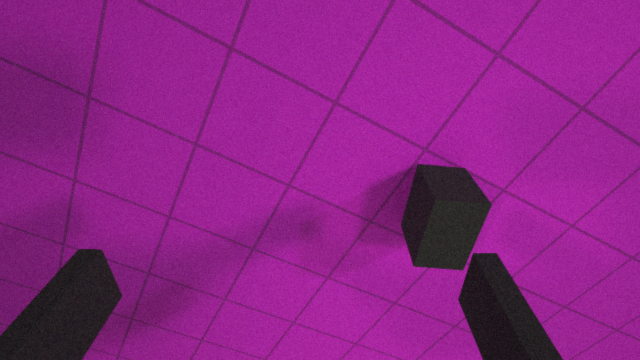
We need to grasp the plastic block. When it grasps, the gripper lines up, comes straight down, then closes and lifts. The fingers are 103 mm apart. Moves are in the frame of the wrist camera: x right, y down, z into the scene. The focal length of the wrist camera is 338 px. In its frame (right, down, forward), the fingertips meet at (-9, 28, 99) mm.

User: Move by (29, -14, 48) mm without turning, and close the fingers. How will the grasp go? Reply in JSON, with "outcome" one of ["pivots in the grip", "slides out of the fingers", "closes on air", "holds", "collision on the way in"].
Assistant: {"outcome": "holds"}
